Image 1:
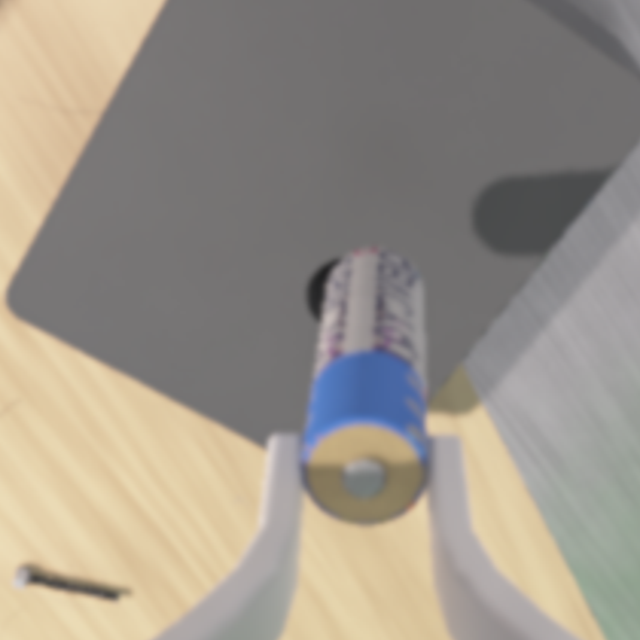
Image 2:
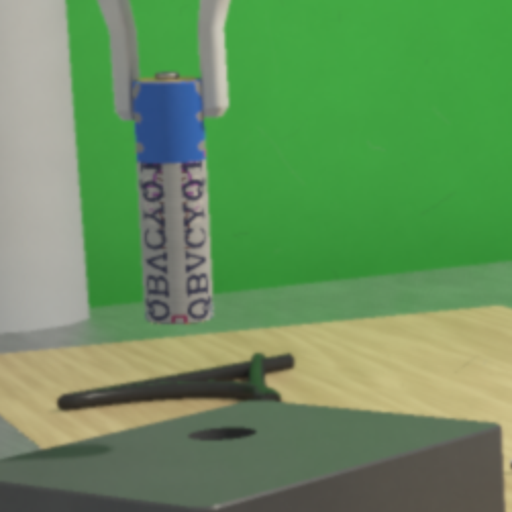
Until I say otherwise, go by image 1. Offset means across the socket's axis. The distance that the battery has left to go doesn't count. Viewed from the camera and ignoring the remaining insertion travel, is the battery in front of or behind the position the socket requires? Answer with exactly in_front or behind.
in_front
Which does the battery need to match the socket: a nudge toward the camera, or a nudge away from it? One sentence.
It needs a nudge away from the camera.
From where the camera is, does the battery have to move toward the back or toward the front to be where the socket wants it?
back
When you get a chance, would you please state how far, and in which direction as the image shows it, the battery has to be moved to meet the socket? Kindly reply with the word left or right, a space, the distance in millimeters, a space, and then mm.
left 4.3 mm
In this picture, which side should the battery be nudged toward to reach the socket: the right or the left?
It should be nudged toward the left.
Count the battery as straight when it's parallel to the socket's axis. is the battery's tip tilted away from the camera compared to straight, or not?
yes
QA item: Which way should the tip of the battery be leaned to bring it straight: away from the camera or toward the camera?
The tip should be leaned 2.5° toward the camera.
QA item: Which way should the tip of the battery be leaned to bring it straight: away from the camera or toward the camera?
The tip should be leaned 2.5° toward the camera.
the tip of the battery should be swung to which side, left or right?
left
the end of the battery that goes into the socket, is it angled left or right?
right
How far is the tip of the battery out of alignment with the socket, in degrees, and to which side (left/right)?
1.9 degrees, right
